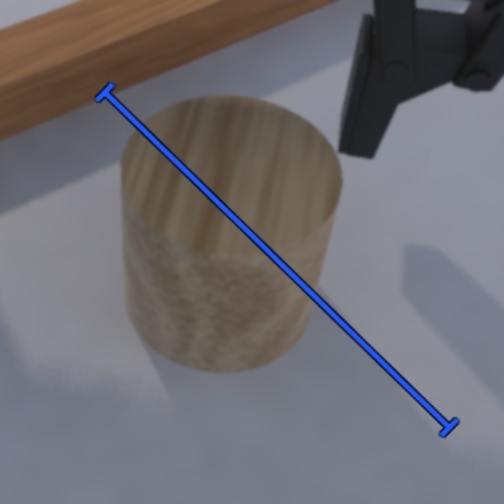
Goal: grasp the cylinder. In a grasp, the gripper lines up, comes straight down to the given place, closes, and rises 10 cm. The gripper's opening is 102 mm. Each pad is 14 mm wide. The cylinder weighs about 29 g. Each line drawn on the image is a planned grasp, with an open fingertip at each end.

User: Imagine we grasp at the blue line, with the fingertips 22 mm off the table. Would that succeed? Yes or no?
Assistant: Yes
